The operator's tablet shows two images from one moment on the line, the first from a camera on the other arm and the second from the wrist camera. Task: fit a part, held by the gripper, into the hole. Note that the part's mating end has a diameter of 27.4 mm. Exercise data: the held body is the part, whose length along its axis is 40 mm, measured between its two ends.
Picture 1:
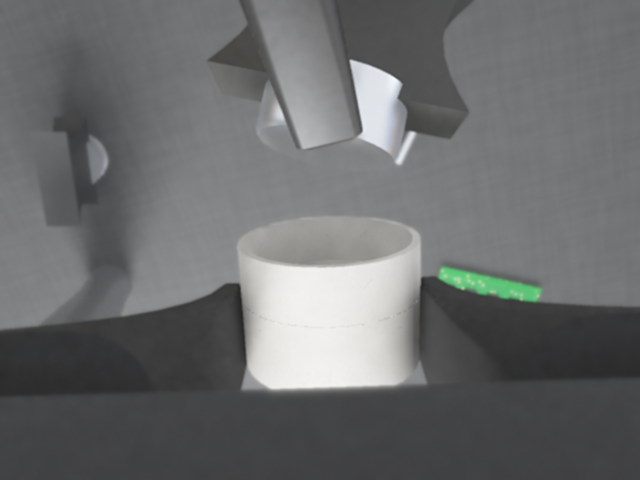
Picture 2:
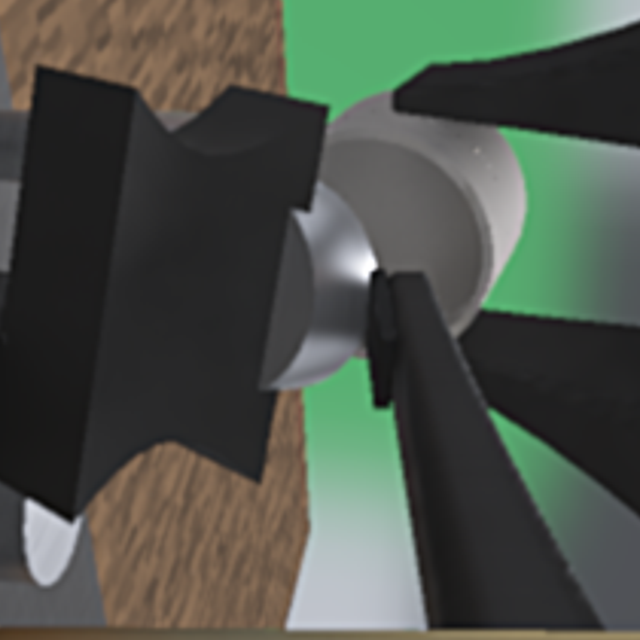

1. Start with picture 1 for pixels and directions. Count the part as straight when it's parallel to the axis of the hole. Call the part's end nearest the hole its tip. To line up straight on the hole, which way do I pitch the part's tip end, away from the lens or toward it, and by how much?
Away from the lens, 24°
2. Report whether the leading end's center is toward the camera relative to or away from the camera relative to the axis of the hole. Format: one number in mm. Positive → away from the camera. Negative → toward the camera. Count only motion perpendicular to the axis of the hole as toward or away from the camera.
6
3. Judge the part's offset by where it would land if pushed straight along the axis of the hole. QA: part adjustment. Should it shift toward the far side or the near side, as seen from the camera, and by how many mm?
Near side, 6 mm
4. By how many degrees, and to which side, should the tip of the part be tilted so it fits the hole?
14° to the right
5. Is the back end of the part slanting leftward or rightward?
It slants rightward.
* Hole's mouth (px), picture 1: (328, 238)
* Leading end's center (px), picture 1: (325, 150)
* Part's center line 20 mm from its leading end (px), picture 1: (346, 50)
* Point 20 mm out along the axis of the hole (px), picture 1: (324, 130)
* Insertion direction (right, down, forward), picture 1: [0.04, 0.96, 0.29]
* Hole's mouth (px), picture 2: (369, 248)
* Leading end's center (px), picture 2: (294, 281)
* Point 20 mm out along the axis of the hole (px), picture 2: (325, 300)
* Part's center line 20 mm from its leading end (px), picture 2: (185, 287)
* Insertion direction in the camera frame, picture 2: [0.40, -0.37, 0.84]
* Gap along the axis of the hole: 16 mm
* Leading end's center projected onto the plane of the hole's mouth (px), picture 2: (331, 242)
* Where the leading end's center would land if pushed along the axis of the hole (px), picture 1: (328, 230)
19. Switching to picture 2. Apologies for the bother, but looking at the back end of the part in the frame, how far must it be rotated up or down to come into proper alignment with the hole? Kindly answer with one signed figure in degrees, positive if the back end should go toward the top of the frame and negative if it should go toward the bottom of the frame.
-14°
